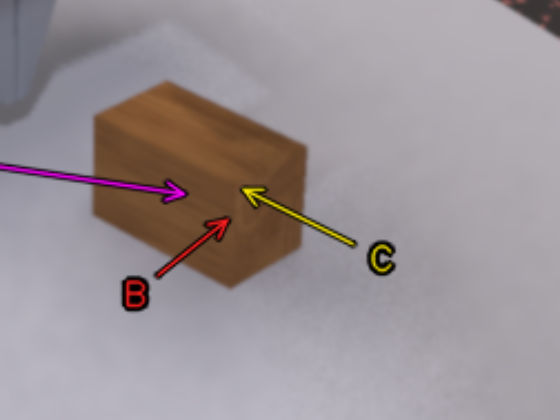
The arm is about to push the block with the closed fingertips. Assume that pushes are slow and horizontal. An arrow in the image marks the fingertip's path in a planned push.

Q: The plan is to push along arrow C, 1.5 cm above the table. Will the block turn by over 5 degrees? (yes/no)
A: no
